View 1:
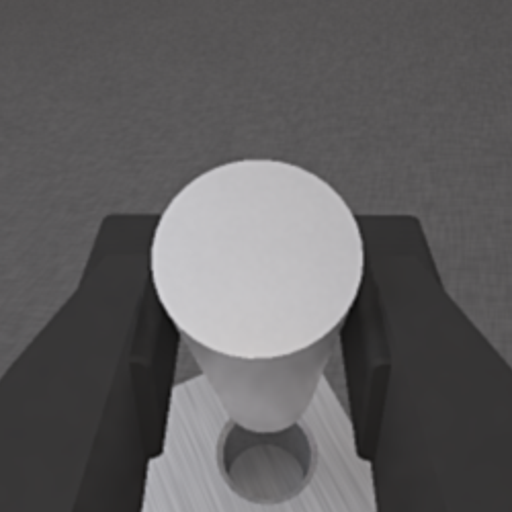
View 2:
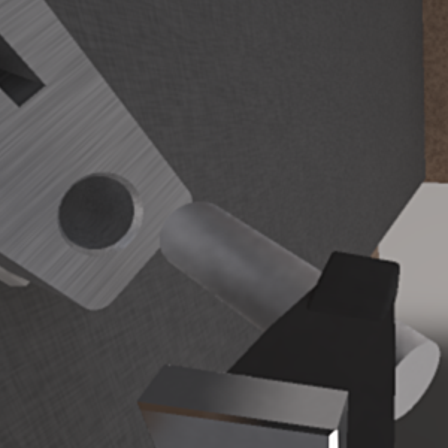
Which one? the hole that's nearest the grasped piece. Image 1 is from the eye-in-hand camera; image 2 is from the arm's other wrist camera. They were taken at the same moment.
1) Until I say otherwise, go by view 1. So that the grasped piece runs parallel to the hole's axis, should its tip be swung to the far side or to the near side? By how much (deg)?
Near side, 14 degrees
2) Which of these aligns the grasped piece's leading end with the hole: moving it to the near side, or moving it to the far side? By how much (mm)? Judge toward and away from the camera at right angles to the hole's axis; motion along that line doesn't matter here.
Near side, 7 mm
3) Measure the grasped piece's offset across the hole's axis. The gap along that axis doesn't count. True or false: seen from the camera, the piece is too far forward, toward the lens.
False
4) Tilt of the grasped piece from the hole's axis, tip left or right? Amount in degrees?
Right, 1 degree
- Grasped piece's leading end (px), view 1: [265, 382]
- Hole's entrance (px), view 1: [266, 451]
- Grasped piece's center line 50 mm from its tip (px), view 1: [262, 332]
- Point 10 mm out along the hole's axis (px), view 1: [267, 438]
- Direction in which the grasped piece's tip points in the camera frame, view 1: [0.03, 0.35, 0.94]
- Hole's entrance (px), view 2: [103, 215]
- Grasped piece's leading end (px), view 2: [197, 236]
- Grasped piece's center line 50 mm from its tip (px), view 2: [308, 312]
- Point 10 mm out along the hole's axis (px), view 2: [129, 226]
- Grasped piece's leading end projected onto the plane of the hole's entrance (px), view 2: [123, 205]
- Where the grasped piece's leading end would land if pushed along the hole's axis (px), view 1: [264, 425]
